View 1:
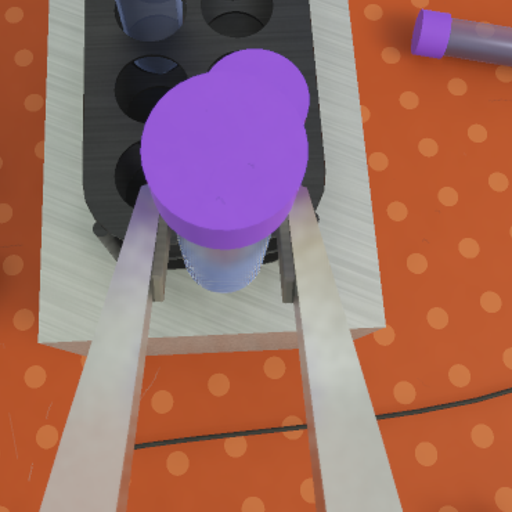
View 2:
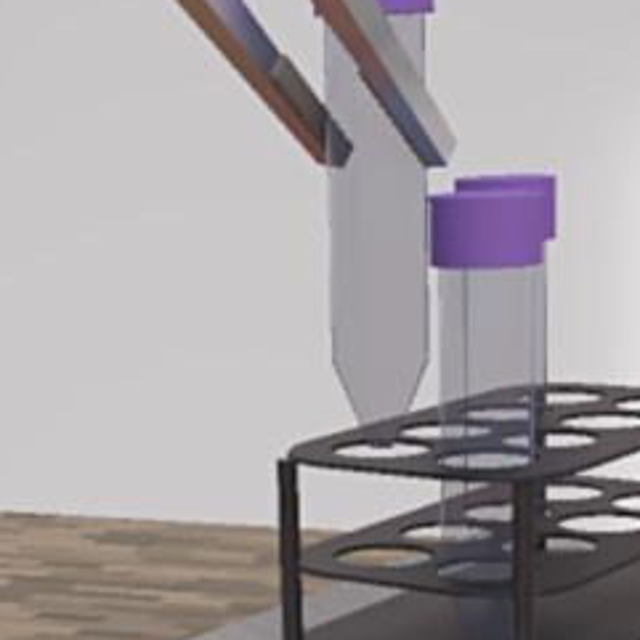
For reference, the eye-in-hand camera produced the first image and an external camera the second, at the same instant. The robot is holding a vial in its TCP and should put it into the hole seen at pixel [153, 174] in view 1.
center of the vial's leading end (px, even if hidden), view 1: [223, 264]
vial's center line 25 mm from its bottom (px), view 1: [223, 247]
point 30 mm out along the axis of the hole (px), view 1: [143, 141]
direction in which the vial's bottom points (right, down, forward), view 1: [0.01, 0.32, 0.95]
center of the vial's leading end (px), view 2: [382, 447]
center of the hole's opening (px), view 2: [381, 447]
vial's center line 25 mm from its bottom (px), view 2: [379, 325]
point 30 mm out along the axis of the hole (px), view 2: [379, 311]
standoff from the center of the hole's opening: 6 mm
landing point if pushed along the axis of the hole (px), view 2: [382, 476]
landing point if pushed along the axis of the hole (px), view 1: [223, 268]

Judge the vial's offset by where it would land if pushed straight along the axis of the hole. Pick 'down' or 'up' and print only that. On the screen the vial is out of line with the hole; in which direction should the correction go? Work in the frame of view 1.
up

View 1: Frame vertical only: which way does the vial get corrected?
Toward the top

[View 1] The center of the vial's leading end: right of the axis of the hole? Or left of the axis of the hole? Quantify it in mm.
20 mm right

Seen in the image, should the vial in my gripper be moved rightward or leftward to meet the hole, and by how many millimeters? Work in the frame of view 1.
Leftward, 20 mm
